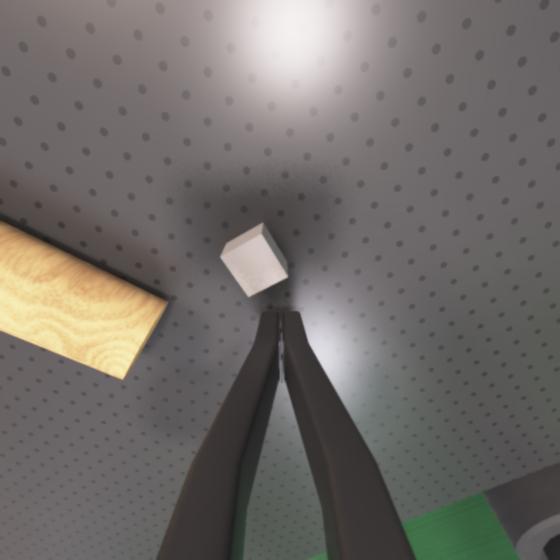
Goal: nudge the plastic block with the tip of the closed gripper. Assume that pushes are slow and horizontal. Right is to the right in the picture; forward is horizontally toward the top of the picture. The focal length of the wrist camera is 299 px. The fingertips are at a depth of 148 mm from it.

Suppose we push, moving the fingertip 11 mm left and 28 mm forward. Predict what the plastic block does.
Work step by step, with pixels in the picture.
The push goes from (281, 330) to (255, 281).
In the picture, it goes mostly up.
The center of mass is at (255, 259).
The push's line passes left of the center of mass.
Pushing up, left of the center of mass, turns it clockwise.
Answer: It slides, and turns clockwise by about 30° (seen from above).

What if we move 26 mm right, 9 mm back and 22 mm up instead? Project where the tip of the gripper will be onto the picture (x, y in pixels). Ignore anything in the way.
(339, 376)
